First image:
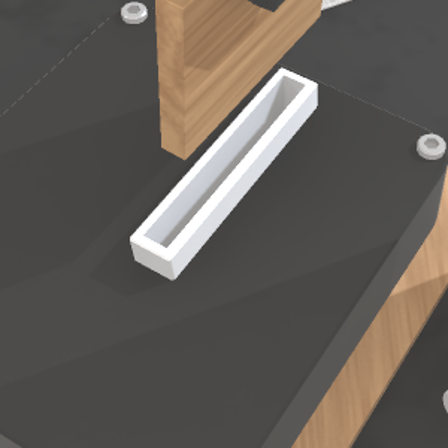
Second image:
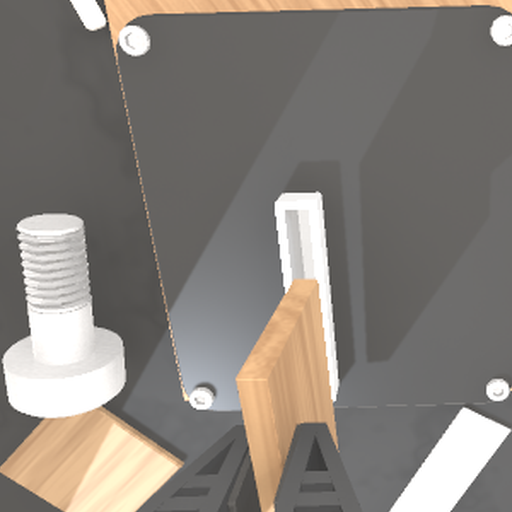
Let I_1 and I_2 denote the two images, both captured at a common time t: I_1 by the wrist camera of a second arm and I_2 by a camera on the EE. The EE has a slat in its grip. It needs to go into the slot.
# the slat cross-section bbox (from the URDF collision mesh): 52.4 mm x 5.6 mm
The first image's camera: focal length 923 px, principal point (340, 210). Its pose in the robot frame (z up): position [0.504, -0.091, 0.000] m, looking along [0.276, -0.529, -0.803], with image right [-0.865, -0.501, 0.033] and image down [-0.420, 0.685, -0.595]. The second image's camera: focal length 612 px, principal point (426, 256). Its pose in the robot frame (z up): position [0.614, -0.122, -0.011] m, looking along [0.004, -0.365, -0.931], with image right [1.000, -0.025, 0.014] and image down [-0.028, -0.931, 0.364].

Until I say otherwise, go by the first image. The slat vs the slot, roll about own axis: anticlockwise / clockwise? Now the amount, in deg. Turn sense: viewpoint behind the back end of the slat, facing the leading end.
0°
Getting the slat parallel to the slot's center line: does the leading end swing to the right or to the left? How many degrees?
Right, 5°
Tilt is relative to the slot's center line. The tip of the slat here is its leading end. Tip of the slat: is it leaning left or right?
Left.
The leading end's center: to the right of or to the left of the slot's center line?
Right
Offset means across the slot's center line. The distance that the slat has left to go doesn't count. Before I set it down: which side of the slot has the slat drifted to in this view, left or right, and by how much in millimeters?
Right, 4.9 millimeters
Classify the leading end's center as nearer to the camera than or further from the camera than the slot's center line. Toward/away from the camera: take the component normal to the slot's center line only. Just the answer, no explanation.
Further
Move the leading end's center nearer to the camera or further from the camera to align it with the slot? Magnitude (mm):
Nearer, 12.1 mm
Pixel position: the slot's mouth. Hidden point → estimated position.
(229, 155)
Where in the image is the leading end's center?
(246, 77)
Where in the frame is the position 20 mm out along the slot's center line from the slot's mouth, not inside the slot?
(223, 89)
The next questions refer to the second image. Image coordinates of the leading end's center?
(318, 373)
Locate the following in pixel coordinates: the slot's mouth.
(306, 308)
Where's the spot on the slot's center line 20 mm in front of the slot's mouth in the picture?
(291, 348)
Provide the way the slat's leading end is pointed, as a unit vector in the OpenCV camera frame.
[0.06, -0.41, 0.91]
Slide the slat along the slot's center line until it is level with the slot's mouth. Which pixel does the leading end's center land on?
(324, 351)
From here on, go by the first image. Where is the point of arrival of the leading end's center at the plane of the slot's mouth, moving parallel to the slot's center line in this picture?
(249, 111)
